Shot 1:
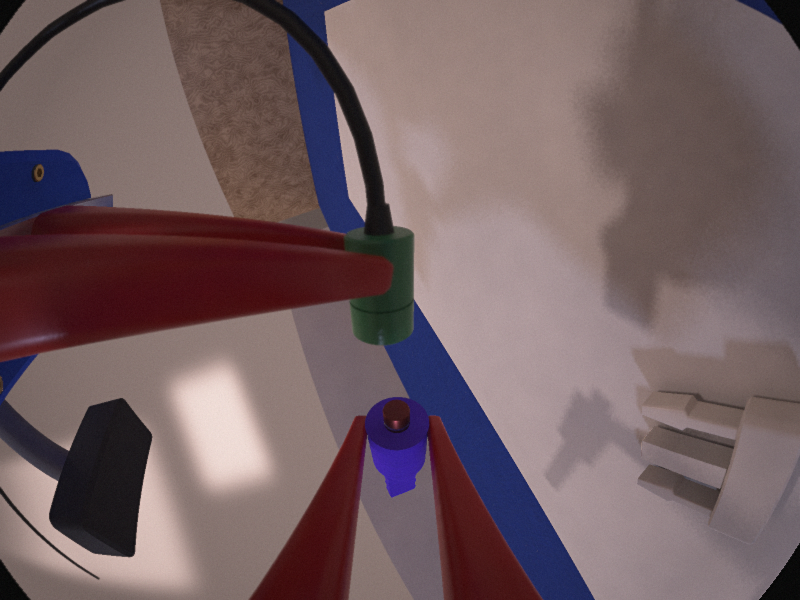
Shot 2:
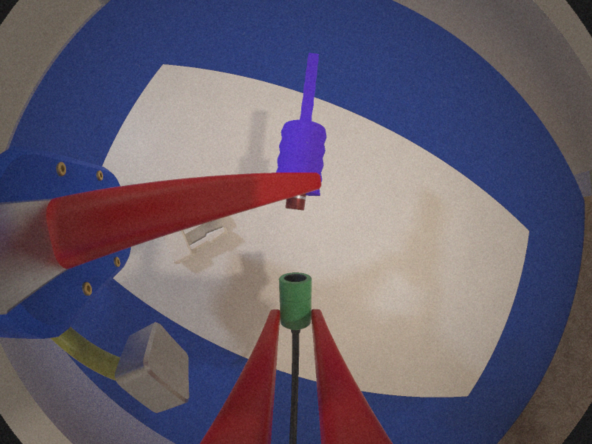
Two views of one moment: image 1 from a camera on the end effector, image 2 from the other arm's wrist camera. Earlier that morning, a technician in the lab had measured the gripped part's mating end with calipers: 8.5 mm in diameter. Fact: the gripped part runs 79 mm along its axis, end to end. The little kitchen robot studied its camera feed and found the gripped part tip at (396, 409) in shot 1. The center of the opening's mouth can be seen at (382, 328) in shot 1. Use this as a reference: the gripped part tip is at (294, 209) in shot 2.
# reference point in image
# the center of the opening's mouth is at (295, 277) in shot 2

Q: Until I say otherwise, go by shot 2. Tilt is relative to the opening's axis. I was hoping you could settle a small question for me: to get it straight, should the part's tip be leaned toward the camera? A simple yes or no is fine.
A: No
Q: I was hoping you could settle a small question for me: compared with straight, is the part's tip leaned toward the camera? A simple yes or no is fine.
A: Yes
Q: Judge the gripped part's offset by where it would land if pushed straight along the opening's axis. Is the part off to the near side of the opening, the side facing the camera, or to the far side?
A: far
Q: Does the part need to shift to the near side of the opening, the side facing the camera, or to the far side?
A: near
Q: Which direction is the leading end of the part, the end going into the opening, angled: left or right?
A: left
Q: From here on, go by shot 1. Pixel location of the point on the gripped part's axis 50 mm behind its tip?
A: (399, 469)
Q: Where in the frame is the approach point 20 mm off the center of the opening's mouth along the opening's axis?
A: (385, 388)
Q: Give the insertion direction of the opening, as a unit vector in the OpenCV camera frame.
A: [-0.02, -0.90, -0.43]
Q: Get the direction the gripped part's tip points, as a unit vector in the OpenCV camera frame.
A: [-0.04, -0.82, -0.56]
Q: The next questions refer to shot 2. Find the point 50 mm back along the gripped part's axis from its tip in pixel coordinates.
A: (307, 105)
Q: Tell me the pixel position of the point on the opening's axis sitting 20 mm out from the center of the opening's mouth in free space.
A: (295, 234)
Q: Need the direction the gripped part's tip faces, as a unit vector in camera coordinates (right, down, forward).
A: [-0.12, 0.99, 0.03]
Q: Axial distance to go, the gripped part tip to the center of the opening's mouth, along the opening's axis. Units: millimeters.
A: 30.4 mm
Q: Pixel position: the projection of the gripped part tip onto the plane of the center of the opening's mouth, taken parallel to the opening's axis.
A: (295, 275)
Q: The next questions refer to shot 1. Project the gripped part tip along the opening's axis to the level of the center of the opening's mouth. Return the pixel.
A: (394, 326)
